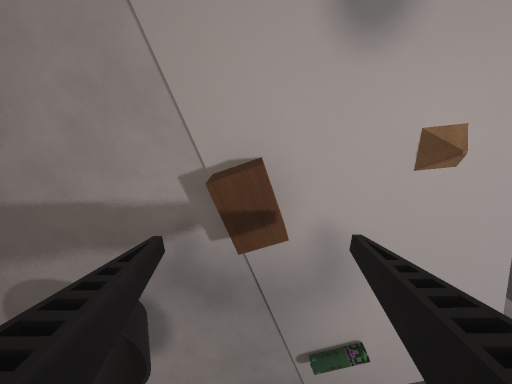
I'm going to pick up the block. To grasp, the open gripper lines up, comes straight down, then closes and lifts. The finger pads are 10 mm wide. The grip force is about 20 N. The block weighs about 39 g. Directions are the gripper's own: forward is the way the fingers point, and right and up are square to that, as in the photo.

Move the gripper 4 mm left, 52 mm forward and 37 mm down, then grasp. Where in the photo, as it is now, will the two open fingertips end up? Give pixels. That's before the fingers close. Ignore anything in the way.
[192, 242] and [311, 242]

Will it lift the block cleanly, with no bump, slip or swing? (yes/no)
no

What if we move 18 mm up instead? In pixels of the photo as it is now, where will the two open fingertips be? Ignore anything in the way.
[157, 214] and [356, 212]

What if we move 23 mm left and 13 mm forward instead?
[134, 232] and [302, 230]

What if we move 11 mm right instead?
[184, 243] and [371, 242]
